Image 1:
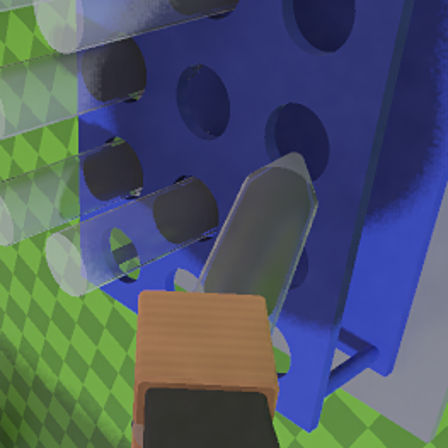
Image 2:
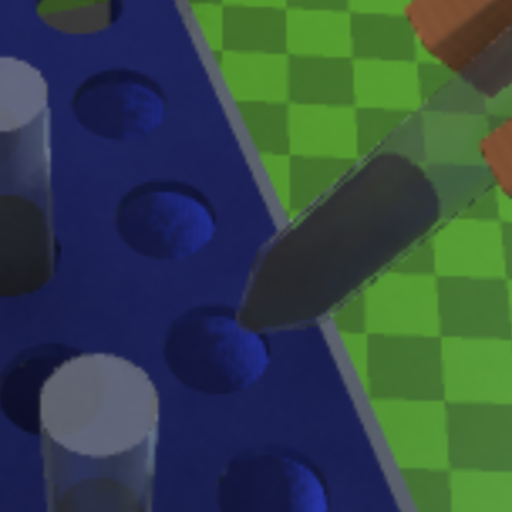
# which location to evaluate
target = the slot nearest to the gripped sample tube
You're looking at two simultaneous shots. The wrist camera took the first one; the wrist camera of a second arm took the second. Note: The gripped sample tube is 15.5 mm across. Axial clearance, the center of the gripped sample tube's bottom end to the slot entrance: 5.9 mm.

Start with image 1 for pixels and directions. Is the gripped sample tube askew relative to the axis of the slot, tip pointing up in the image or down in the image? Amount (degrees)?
Up, 25°
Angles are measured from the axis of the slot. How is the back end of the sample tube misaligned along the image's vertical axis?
Tilted down
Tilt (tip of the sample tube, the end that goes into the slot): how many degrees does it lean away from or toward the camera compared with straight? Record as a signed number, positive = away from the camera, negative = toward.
16°
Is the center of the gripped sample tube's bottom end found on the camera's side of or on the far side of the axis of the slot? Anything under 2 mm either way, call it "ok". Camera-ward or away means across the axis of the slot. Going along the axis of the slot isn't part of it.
Camera's side
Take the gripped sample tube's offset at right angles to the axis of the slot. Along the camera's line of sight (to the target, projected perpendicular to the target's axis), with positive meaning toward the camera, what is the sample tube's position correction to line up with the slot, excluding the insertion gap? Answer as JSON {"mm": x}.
{"mm": -3.5}
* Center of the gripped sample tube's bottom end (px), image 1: [294, 160]
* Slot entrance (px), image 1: [295, 144]
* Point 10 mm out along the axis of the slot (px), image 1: [265, 157]
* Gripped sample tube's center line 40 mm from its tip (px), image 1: [242, 286]
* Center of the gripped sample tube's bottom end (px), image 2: [245, 323]
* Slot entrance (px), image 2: [216, 348]
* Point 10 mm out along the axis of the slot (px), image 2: [220, 315]
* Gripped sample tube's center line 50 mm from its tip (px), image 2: [438, 162]
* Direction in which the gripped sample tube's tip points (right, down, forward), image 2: [-0.49, 0.50, 0.71]
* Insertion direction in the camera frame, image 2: [-0.01, 0.61, 0.79]
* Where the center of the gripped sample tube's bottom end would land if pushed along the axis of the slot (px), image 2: [242, 343]
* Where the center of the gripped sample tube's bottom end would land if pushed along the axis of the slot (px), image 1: [312, 152]
